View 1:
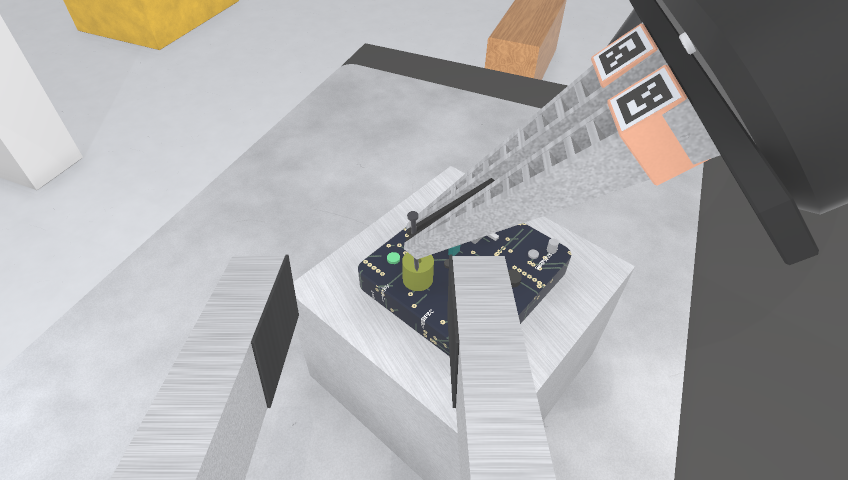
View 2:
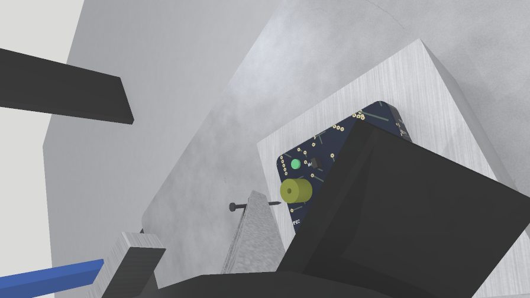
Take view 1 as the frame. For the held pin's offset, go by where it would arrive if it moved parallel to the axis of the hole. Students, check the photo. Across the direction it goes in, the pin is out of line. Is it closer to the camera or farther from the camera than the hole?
Closer
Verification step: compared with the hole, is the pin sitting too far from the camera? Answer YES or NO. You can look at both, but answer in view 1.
NO
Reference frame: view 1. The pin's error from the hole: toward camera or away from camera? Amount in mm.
Toward camera, 7 mm.
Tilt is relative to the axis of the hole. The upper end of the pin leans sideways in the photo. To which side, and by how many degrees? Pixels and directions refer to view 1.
Left, 3.0°
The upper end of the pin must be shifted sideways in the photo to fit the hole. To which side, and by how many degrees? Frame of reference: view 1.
Right, 3.0°
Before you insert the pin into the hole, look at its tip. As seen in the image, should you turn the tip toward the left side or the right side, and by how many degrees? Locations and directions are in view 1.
The left side, 3.0 degrees
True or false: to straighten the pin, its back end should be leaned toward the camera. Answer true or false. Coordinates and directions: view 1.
false
